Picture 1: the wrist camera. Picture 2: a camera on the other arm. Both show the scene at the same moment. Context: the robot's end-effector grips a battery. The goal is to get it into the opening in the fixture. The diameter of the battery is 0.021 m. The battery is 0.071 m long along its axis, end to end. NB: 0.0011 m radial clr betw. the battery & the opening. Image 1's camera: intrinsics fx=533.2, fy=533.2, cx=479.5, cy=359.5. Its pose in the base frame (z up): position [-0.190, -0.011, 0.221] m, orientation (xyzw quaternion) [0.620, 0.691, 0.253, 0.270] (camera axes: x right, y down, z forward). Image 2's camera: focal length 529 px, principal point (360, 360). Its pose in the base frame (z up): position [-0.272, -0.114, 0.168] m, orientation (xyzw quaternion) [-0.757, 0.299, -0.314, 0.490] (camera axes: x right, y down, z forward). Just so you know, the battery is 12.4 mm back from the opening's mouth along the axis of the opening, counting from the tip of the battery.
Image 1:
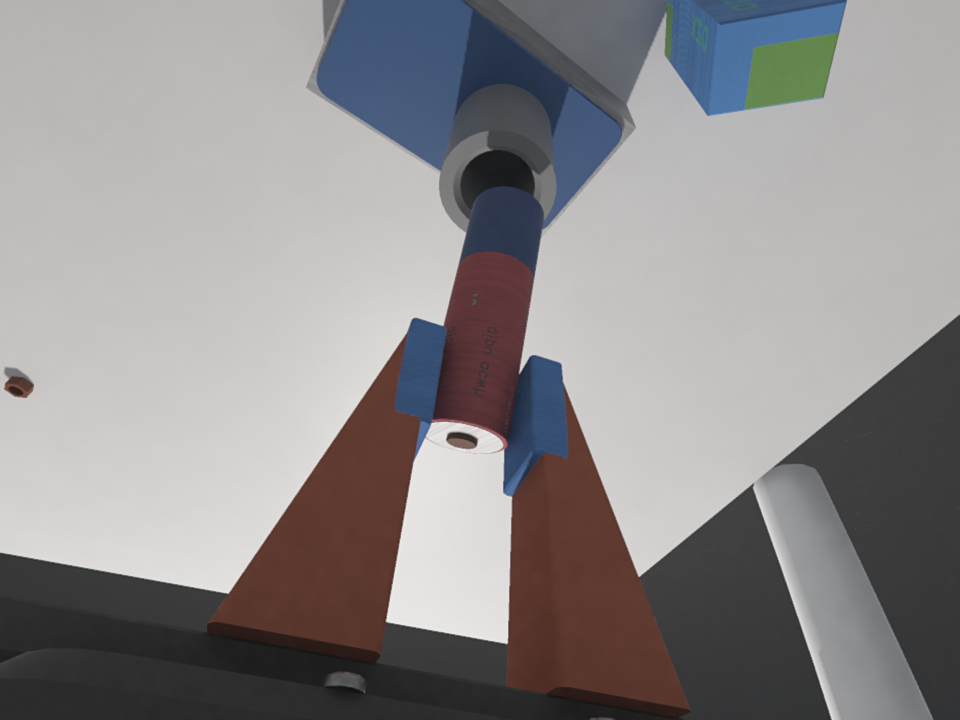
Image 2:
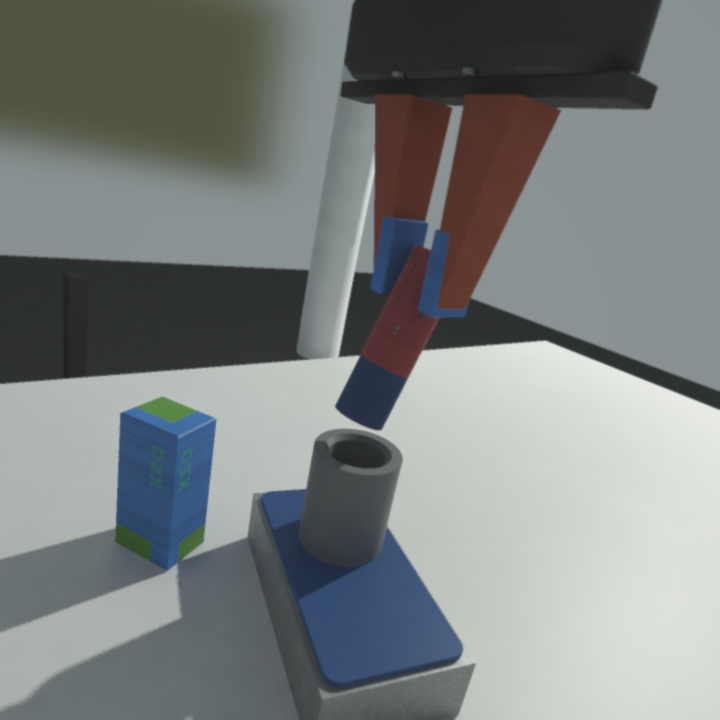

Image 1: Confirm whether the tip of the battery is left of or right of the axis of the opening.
right
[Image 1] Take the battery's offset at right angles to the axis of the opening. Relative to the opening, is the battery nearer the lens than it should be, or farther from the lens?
Farther
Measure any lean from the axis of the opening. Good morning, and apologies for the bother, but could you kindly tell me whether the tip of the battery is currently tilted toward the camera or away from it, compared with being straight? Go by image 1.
Toward
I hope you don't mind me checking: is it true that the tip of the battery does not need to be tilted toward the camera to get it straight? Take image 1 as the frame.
Yes
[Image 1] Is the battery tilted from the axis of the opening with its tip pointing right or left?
right
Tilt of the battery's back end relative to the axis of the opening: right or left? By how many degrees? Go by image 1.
6° left
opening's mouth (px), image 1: (497, 190)
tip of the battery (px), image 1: (508, 213)
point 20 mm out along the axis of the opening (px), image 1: (494, 222)
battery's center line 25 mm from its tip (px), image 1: (494, 282)
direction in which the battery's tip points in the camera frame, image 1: [0.18, -0.87, 0.46]
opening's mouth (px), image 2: (358, 450)
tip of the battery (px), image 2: (358, 418)
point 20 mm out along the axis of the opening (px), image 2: (368, 404)
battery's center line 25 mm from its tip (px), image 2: (386, 362)
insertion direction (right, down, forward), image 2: [-0.18, 0.93, 0.32]
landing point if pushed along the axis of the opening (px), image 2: (352, 445)
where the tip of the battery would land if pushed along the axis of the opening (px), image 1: (509, 193)
